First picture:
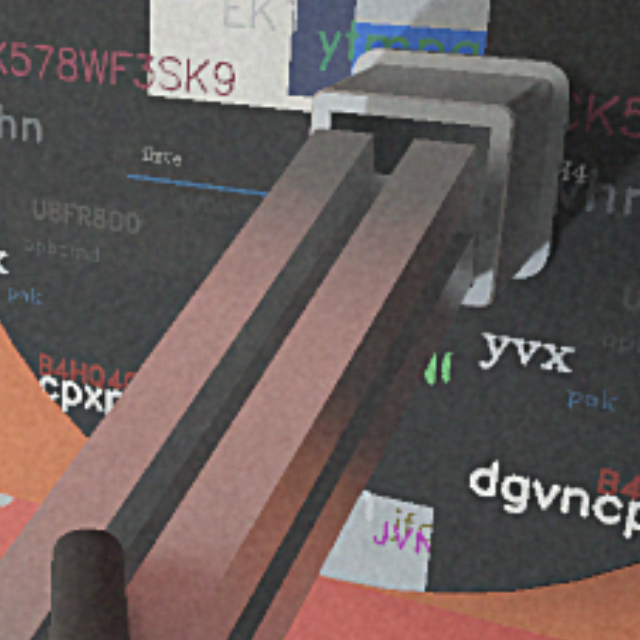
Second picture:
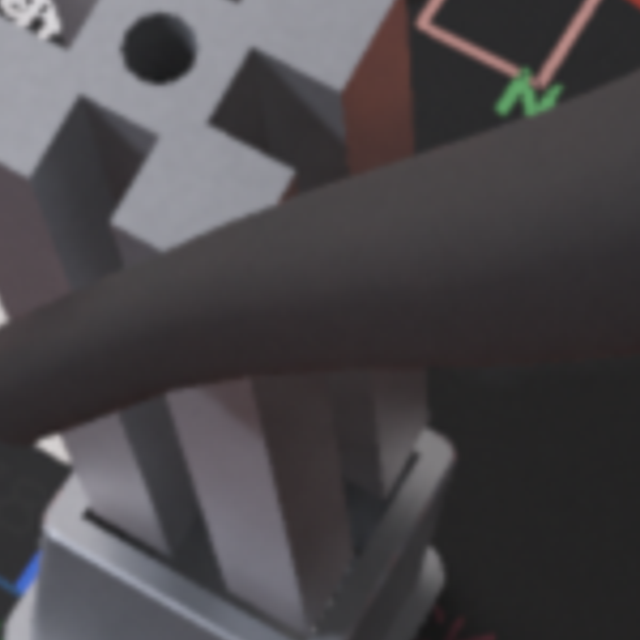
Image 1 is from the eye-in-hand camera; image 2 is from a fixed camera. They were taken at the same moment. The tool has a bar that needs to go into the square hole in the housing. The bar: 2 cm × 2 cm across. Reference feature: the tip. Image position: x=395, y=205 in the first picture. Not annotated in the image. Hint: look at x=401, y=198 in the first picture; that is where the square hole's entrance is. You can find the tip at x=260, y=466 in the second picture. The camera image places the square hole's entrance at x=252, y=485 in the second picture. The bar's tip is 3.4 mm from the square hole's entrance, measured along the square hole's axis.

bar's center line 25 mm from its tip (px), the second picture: x=242, y=391
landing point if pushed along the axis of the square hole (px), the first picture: x=404, y=199
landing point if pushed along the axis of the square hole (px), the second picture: x=255, y=487
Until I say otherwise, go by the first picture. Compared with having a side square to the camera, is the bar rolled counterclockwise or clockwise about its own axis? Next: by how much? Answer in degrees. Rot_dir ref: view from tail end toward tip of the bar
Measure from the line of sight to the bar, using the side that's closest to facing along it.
27° counterclockwise
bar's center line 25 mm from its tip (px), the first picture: x=323, y=321
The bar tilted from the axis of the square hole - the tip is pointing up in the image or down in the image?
up
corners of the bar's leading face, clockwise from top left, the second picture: x=213, y=303, x=428, y=421, x=309, y=637, x=93, y=512
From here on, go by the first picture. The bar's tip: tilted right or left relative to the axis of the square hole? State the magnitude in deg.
0°
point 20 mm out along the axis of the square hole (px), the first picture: x=348, y=238
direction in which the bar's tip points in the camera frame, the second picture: [0.16, 0.42, 0.89]
